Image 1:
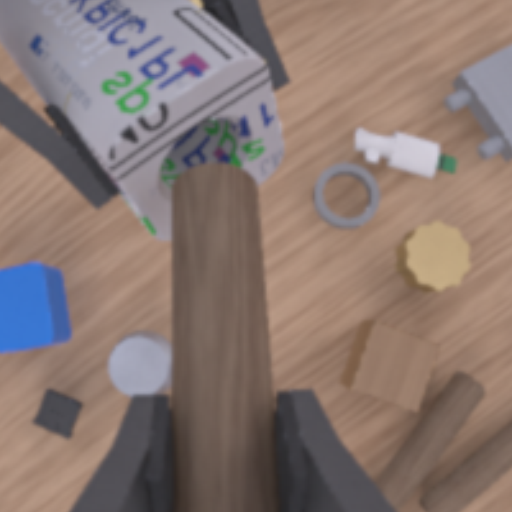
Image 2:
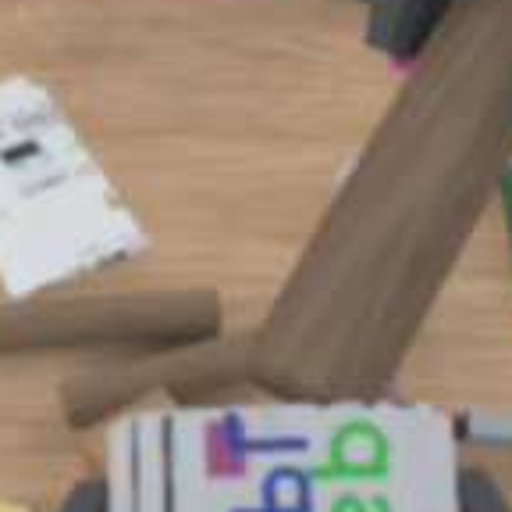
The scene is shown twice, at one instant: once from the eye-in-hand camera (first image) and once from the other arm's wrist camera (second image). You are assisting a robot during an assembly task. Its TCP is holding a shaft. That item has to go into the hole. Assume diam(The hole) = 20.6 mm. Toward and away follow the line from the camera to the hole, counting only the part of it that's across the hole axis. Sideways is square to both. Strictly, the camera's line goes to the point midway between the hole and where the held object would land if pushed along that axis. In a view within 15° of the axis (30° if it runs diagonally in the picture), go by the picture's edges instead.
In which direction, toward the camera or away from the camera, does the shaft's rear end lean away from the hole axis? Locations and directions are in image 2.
Toward
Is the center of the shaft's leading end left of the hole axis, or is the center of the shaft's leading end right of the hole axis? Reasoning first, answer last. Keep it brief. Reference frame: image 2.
Tip at (297, 404), hole at (283, 446)
Gap along the axis ≈ 5.7 mm
Pushed straight in, it lands at (299, 447)
Its miss has a component of 15.5 px right
Scale that way ≈ 7.77 px/mm
Offset = 15.5 / 7.77 = 2.0 mm
Answer: Right
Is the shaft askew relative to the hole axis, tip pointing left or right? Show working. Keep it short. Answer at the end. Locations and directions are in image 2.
Tip at (297, 404)
50 mm back along its center line: (467, 102)
If it were straight, that would be at (281, 78)
The difference has a component of 180.5 px right
At about 6.94 px/mm, that's 180.5 / 6.94 = 26.0 mm
Its rear end leans asin(26.0 / 50) = 31° that way, so its tip points left
Answer: Left
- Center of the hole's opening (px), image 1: (205, 161)
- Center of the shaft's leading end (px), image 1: (214, 185)
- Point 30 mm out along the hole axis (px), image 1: (289, 254)
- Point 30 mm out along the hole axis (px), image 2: (274, 229)
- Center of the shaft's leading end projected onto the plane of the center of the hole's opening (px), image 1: (199, 169)
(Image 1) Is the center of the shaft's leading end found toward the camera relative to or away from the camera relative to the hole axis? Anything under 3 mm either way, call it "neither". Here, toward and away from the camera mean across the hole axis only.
neither
